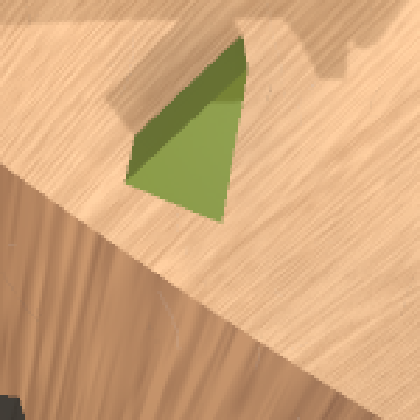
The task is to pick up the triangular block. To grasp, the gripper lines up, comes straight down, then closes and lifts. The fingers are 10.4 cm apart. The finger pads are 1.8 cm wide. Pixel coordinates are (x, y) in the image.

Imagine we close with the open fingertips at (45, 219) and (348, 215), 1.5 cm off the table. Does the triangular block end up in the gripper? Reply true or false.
false
